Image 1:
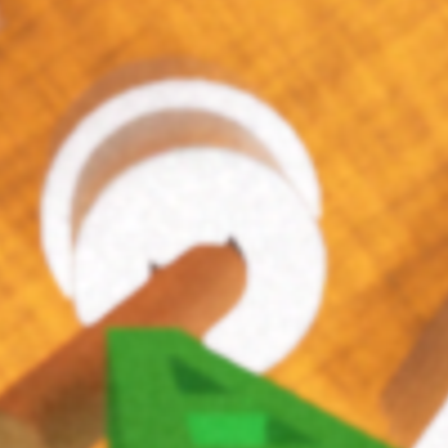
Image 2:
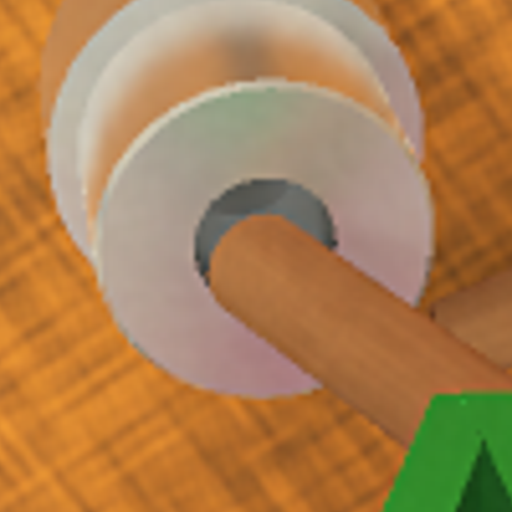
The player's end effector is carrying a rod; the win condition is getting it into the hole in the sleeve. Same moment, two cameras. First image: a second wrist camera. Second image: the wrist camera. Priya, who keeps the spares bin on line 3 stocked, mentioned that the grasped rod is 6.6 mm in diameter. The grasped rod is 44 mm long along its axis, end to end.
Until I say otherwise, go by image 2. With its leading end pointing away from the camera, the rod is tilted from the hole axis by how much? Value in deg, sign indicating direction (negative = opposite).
-8

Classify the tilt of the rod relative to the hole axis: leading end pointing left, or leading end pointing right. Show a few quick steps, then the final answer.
Leading end at (254, 263)
10 mm back along its center line: (338, 325)
If it were straight, that would be at (273, 327)
The difference has a component of 63.1 px right
At about 17.63 px/mm, that's 63.1 / 17.63 = 3.6 mm
Its tail end leans asin(3.6 / 10) = 21° that way, so its leading end points left
So: left
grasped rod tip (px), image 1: (211, 277)
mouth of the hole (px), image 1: (197, 272)
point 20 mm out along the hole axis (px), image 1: (223, 351)
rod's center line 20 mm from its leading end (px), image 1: (129, 349)
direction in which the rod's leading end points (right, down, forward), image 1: [0.41, -0.29, 0.87]
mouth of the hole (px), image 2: (265, 245)
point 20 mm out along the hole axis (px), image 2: (306, 377)
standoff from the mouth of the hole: 2.4 mm
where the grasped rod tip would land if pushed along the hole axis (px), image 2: (250, 248)
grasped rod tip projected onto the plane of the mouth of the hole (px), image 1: (208, 269)

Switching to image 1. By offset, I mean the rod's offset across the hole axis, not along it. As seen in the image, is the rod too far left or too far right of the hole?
Too far right

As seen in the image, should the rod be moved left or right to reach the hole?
Left

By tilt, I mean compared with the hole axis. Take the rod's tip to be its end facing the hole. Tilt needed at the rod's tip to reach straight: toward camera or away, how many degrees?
Toward, 8°
